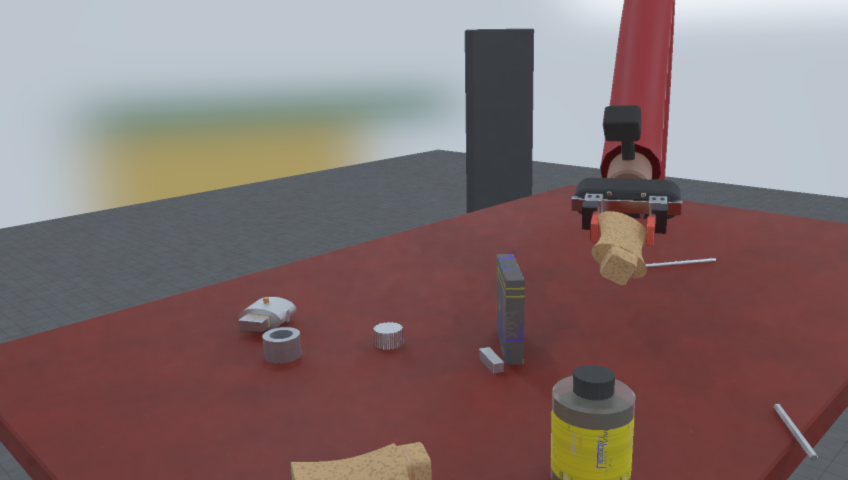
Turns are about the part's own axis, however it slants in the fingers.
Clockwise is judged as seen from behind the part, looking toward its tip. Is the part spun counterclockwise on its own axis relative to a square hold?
yes

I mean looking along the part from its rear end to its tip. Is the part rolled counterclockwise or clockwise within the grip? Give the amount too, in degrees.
26° counterclockwise

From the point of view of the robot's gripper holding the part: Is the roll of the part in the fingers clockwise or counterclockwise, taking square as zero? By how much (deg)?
26° counterclockwise
